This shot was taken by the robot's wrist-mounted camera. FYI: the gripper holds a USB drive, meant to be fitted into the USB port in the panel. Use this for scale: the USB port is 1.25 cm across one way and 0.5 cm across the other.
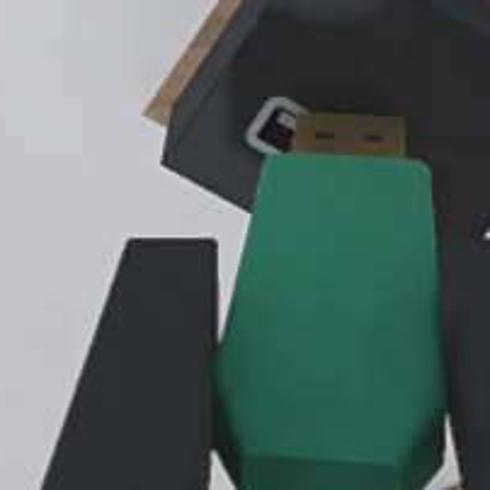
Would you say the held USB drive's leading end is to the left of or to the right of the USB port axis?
right

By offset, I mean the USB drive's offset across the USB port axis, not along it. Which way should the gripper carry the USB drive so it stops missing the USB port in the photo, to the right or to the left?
It should carry it to the left.

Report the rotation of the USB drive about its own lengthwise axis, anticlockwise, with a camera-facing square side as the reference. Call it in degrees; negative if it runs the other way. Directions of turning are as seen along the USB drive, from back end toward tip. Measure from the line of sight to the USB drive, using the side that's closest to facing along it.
+4

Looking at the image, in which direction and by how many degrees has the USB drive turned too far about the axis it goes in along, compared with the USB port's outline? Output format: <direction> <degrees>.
counterclockwise 32

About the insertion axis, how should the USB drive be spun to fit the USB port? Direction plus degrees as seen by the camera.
CW 32°

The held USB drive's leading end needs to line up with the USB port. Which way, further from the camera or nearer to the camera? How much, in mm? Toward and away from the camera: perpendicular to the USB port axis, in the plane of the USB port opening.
1.9 mm further

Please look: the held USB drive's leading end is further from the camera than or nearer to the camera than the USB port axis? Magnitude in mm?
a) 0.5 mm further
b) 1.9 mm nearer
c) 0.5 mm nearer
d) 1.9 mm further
b

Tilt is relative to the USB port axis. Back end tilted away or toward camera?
toward
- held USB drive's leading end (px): [350, 132]
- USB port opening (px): [312, 146]
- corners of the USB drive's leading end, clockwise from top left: [298, 110], [404, 116], [403, 153], [297, 148]
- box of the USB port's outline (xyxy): [254, 103, 369, 188]

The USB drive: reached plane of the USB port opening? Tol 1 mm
yes
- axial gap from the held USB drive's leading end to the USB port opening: 0.9 mm
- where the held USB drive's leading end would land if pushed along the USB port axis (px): [350, 128]
